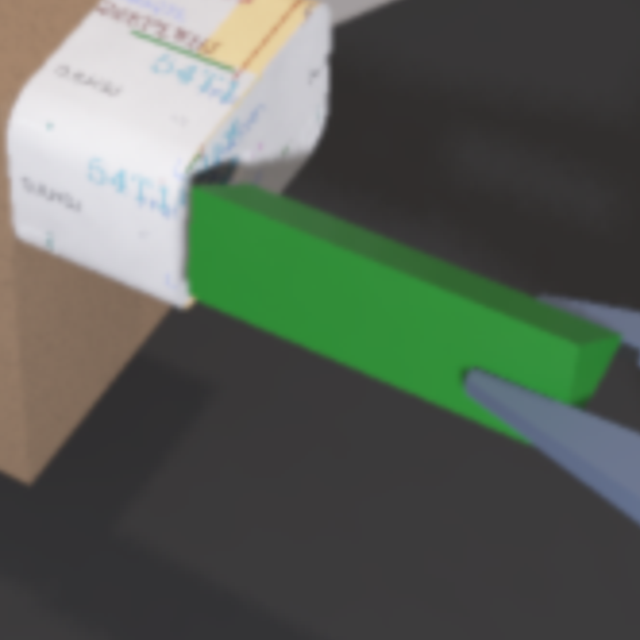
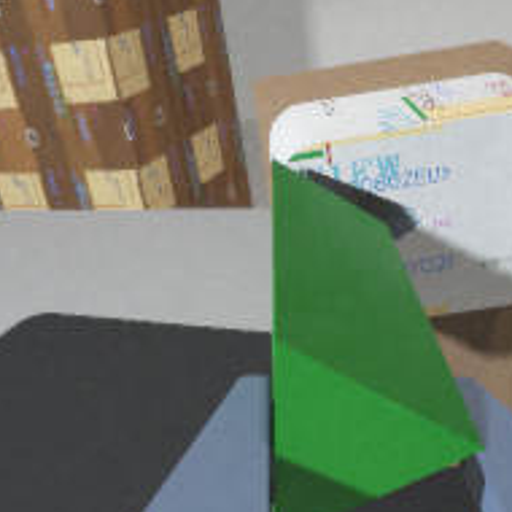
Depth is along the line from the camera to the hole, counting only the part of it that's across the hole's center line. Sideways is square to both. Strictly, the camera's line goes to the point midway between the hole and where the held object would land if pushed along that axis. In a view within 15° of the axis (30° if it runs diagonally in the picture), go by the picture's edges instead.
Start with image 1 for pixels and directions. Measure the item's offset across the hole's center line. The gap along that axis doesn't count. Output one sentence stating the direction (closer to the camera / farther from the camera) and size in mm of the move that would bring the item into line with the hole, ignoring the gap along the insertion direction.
Move it 11.4 mm farther from the camera.

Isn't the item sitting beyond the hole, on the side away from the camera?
No

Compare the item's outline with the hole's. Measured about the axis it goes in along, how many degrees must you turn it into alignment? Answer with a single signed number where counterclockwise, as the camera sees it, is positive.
+8 degrees

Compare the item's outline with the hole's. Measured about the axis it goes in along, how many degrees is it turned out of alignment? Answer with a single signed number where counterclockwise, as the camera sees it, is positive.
-8 degrees

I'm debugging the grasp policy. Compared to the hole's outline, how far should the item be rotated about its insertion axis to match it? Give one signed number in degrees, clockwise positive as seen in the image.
-8°

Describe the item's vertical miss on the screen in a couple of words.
Too far down

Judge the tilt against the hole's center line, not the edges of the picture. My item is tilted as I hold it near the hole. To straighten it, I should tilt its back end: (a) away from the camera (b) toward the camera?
a

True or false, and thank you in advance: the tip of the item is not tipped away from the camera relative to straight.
False
